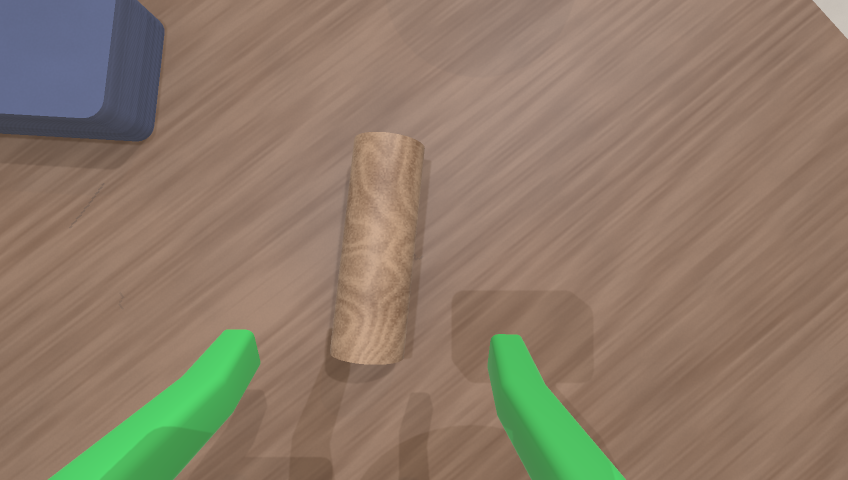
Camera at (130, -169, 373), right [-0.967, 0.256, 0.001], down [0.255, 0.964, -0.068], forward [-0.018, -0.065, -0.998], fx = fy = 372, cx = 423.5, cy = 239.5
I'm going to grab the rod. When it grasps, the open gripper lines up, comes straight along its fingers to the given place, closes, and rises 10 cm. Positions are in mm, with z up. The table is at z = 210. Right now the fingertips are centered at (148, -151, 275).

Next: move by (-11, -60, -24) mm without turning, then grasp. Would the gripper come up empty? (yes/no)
yes

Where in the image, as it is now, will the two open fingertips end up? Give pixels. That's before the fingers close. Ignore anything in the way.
(279, 148) and (458, 151)

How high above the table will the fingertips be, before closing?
41 mm

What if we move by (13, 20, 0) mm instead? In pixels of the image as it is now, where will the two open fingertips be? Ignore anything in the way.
(226, 440) and (461, 444)

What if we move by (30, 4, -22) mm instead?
(198, 370) and (388, 374)

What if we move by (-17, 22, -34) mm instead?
(363, 376) and (536, 379)

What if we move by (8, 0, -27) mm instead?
(270, 337) and (451, 340)

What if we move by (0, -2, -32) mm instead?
(297, 321) and (470, 324)

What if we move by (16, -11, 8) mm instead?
(164, 329) and (417, 334)

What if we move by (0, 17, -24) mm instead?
(303, 382) and (489, 385)
